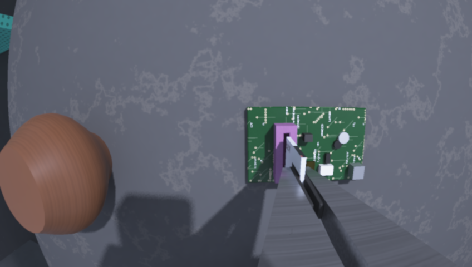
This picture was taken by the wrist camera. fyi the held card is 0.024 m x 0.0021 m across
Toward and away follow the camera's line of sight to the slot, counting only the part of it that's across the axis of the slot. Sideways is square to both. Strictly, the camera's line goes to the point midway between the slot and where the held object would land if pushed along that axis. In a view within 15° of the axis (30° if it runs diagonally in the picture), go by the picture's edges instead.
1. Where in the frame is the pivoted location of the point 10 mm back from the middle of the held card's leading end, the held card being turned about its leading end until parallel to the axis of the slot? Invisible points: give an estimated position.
x=290, y=163
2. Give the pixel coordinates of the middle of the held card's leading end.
x=287, y=158
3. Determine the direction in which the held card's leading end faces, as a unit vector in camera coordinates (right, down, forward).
[0.02, -0.24, 0.97]
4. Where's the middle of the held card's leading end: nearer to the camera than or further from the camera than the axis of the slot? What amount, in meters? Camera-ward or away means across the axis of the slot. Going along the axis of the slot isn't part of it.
0.0001 m further
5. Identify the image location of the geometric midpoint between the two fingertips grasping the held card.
x=294, y=172
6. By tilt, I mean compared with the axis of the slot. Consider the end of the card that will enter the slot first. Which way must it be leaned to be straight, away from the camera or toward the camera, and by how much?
Away from the camera, 6°
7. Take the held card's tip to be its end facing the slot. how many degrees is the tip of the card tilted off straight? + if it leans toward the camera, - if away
+6°
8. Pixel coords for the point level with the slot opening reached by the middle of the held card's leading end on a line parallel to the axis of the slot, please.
x=286, y=155
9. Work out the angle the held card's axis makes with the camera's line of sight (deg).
23
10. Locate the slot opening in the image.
x=286, y=155
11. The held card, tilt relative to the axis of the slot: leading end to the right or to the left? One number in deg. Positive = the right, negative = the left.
0
